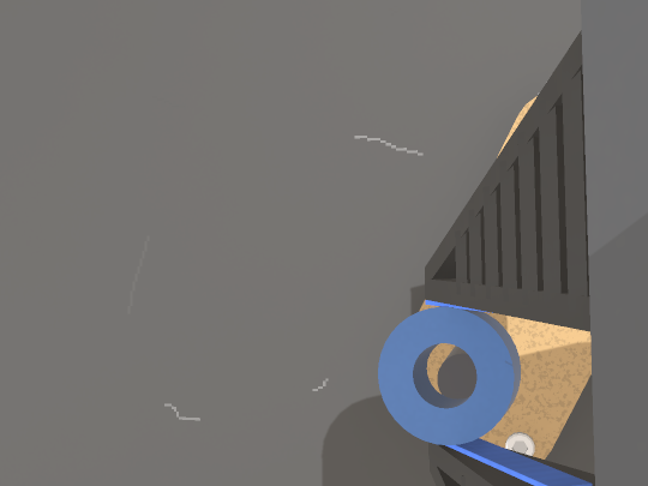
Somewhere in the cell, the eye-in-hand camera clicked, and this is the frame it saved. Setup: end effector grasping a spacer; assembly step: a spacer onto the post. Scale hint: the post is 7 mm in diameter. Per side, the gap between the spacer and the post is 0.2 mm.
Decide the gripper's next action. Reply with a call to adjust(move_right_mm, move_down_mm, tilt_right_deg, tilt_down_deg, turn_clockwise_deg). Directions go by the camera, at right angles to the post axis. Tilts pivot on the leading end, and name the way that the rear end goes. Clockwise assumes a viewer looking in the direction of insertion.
adjust(0.4, 2.4, 5, 2, 0)
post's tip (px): (463, 380)
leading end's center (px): (456, 368)
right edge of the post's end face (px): (490, 381)
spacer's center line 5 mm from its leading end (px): (449, 372)
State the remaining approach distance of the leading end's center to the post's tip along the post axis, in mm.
Hard to tell when looking along the axis: roughly 0 to 10 mm. A look from the side would settle it.
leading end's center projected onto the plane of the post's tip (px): (460, 361)
